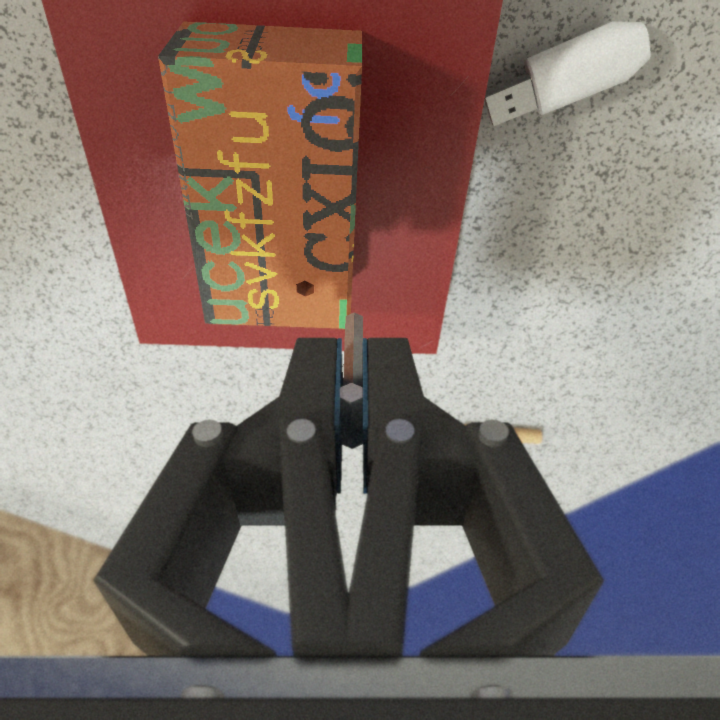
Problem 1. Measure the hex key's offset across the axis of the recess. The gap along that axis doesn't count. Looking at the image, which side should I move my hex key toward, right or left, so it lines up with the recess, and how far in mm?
Left, 12.0 mm

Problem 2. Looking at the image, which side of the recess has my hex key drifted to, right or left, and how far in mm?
Right, 12.0 mm
